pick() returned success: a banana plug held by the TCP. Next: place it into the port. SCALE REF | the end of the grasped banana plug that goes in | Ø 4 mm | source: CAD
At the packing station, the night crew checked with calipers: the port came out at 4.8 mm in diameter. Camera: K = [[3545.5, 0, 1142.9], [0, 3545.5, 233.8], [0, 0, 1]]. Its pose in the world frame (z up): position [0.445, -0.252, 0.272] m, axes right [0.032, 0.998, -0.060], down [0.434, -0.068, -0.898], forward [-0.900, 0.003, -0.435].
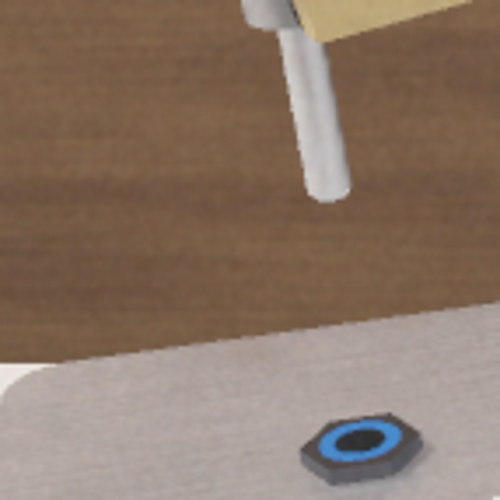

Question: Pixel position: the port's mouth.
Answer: [360, 441]

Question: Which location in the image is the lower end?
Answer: [331, 194]

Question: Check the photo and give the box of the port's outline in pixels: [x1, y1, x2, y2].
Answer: [334, 428, 385, 453]

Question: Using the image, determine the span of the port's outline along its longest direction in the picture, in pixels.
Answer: 53 px

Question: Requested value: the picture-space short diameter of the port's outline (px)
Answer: 24 px

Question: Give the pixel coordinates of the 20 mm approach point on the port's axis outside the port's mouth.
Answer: [325, 248]

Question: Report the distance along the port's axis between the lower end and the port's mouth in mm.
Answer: 24.9 mm

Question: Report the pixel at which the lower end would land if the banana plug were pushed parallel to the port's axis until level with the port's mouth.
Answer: [374, 436]

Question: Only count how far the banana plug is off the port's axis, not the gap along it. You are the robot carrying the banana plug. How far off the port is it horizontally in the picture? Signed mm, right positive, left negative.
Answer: +1.3 mm

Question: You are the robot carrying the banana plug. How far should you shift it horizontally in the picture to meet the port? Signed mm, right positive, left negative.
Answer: -1.3 mm

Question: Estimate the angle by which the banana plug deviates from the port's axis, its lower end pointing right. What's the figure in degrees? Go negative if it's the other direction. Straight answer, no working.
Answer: 0

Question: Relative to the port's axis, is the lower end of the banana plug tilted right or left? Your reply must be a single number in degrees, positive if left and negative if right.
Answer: 0

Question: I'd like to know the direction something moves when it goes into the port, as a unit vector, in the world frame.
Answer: [0.00, 0.00, -1.00]

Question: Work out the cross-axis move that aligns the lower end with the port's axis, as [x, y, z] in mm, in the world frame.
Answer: [0.8, -1.2, 0.0]

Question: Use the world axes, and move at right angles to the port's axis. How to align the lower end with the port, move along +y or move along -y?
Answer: -y
